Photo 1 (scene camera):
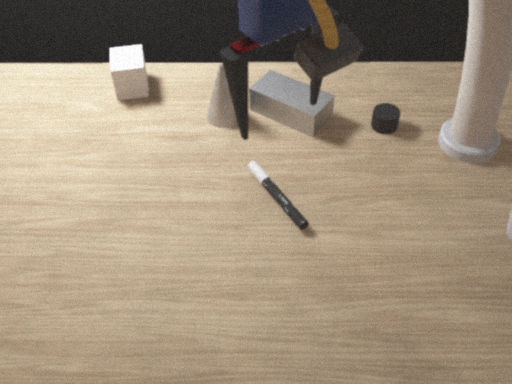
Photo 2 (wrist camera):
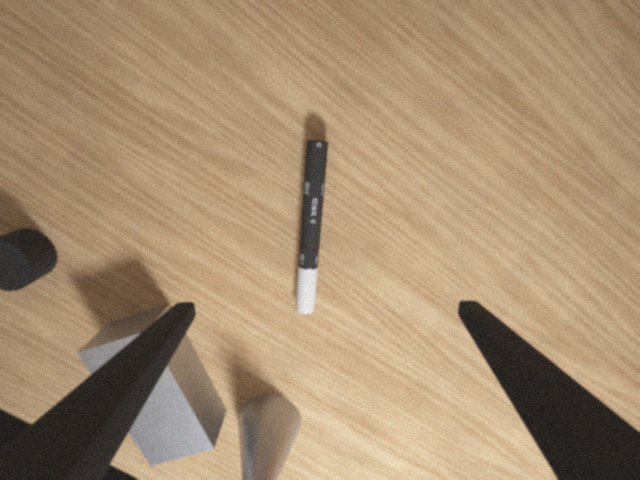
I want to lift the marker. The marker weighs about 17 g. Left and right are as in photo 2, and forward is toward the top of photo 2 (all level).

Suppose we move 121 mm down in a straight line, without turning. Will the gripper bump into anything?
No.
